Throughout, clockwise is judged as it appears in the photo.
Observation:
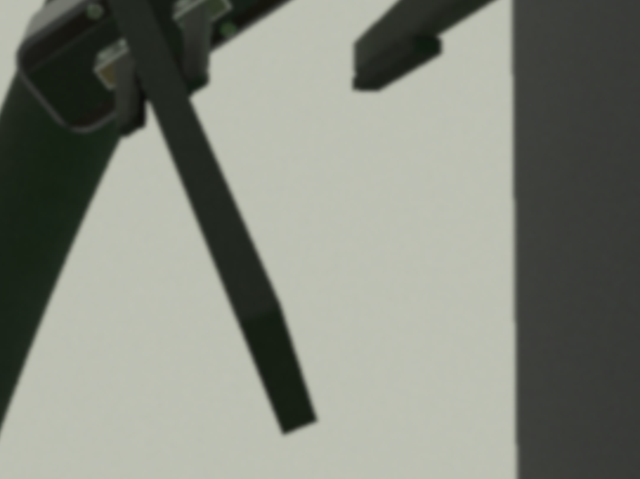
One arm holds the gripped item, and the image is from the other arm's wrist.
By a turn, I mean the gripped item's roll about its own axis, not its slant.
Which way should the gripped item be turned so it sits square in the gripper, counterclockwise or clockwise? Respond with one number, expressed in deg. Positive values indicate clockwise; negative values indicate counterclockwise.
-18

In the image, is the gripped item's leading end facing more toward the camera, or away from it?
toward

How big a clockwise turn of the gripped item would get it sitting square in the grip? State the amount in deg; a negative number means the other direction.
-18
